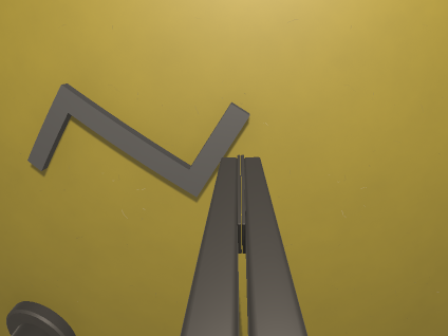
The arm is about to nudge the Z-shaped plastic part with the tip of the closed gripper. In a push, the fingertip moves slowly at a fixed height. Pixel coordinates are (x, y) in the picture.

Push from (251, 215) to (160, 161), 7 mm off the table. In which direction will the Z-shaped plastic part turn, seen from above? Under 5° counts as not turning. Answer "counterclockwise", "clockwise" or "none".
none
